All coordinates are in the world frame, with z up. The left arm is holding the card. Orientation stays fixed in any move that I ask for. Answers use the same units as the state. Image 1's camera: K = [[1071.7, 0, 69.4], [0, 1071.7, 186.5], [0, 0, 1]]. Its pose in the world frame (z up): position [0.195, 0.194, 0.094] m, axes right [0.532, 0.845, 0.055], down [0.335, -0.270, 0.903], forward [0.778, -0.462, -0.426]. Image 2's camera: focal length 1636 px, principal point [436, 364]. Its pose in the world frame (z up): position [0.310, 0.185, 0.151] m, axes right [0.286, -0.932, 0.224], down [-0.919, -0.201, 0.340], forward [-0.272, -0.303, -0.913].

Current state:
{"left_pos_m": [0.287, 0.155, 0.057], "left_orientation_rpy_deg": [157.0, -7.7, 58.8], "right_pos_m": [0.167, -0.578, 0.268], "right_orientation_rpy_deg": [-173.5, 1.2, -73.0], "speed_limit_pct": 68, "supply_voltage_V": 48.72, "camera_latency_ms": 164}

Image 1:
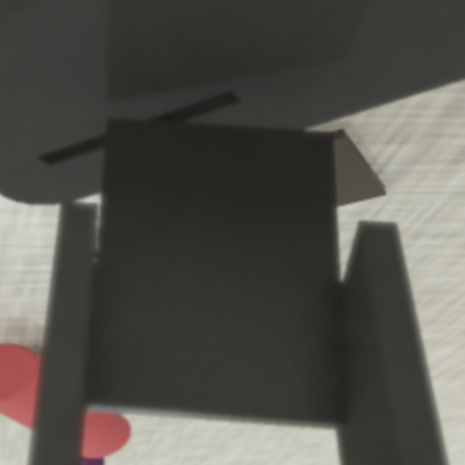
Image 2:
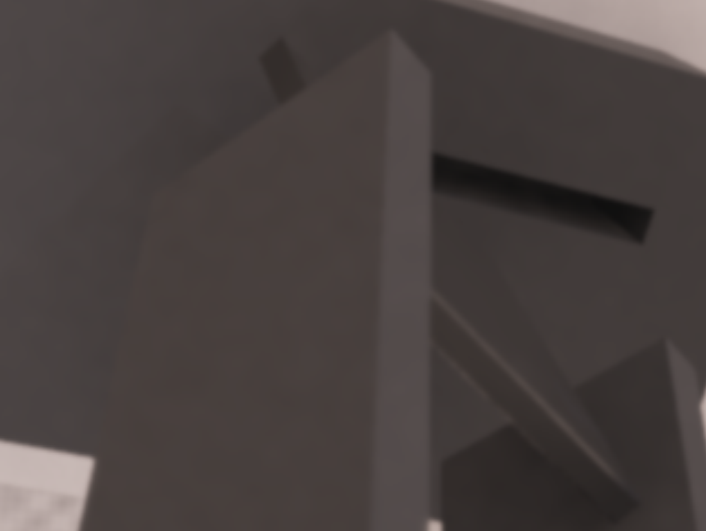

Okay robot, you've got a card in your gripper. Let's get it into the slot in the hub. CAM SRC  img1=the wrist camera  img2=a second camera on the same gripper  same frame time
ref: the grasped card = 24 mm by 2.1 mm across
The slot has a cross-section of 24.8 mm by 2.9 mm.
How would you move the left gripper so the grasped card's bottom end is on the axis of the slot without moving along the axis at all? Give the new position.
[0.287, 0.145, 0.057]
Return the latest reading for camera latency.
164 ms
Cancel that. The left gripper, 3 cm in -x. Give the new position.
[0.257, 0.155, 0.057]
